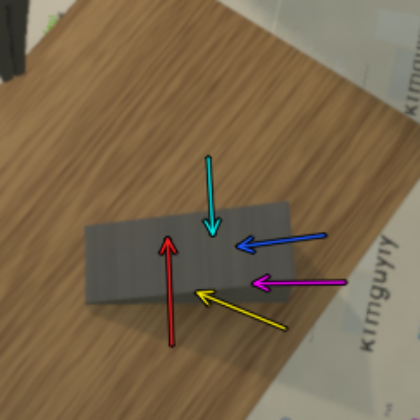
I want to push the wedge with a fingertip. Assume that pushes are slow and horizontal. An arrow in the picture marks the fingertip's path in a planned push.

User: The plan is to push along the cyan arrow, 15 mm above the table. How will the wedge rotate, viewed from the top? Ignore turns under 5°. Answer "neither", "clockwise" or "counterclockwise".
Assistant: neither
